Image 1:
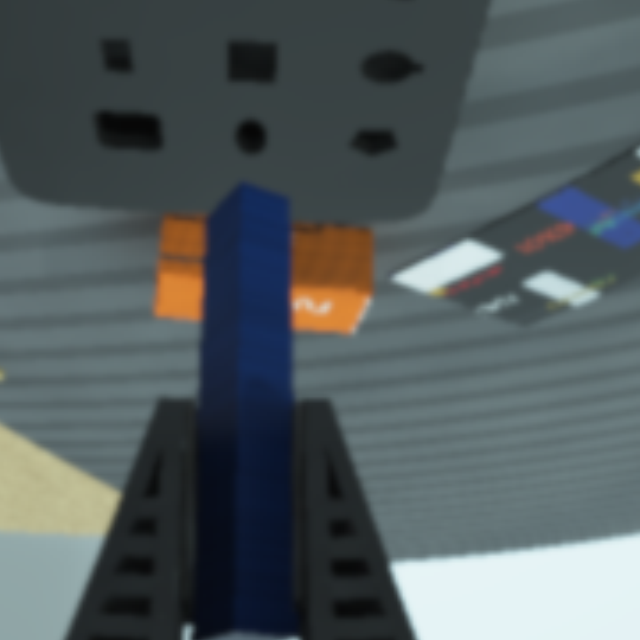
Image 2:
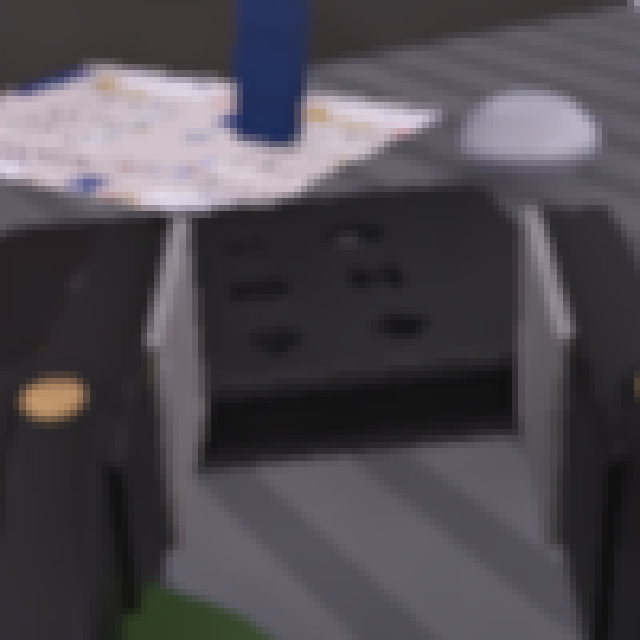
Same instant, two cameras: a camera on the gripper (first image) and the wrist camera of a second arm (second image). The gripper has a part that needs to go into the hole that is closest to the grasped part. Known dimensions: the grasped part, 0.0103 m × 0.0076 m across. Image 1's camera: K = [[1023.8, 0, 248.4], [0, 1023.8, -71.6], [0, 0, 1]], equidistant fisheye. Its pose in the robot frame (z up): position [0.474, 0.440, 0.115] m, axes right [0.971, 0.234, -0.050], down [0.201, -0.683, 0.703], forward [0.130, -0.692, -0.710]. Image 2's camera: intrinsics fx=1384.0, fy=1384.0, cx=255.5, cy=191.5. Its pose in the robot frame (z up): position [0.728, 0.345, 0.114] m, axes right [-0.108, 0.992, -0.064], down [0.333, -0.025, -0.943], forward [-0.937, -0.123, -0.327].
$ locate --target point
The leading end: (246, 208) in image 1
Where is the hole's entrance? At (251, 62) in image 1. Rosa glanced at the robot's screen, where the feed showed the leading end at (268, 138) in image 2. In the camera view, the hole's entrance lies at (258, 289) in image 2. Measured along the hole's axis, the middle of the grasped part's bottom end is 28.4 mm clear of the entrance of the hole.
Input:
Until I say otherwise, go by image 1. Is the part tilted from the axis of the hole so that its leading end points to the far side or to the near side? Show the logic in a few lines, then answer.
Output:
If it were straight, the part would be seen about 60° from end-on
It's seen about 55° from end-on
Its rear end leans 60 - 55 = 5° to the near side, so its leading end points to the far side
Answer: Far side
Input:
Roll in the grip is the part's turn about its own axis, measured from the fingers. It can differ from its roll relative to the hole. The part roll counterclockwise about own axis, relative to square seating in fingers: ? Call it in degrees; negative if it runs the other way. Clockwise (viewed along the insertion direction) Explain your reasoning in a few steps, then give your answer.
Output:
Across its leading end, its midline runs from (222, 200) to (270, 216)
Square in the fingers, that would run from (219, 207) to (274, 208)
So it's rolled about 30° clockwise
Answer: -30
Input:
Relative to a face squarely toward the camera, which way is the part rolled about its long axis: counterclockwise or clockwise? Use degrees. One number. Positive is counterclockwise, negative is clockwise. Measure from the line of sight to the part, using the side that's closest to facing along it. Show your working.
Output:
Across its leading end, its midline runs from (222, 200) to (270, 216)
Square to the camera, that would run from (219, 207) to (274, 208)
So it's rolled about 30° clockwise
Answer: -30
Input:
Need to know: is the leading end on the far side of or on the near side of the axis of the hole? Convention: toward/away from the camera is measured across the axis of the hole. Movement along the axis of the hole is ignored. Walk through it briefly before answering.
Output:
Image 1: leading end at (246, 208), hole at (251, 62)
Image 2: leading end at (268, 138), hole at (258, 289)
Let g be the gap along the axis, d the offset away from image 1's camera, and s the offset to the right in image 1
s ≈ 0.6 mm
In image 1 it looks 20.3 mm out along the axis: 0.79 g + 0.61 d = 20.3
In image 2 it looks 3.5 mm across the axis (right is positive): -1.0 d + 0.07 s = 3.5
Solving: g = 28.4 mm, d = -3.5 mm
Answer: Near side
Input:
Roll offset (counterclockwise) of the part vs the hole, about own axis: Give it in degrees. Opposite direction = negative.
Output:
-30
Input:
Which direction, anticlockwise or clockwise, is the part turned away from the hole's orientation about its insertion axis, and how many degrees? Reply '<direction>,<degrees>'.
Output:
clockwise,30
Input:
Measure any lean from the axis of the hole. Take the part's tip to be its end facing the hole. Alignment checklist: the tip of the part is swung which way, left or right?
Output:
left
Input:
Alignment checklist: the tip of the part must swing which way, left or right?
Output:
right
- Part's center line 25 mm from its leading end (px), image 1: (245, 369)
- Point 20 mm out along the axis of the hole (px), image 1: (245, 170)
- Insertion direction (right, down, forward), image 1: [0.05, -0.70, 0.71]
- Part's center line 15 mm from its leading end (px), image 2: (271, 54)
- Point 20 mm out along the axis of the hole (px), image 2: (251, 184)
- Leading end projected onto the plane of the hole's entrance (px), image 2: (278, 288)
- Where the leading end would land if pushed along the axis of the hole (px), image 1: (256, 49)
